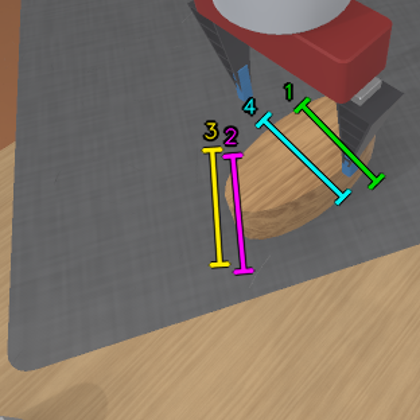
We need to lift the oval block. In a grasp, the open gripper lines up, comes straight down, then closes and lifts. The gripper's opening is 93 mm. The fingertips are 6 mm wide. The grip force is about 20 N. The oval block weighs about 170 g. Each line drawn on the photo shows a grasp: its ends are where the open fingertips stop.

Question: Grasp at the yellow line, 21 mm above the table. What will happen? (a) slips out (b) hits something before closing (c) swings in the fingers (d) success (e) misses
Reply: e
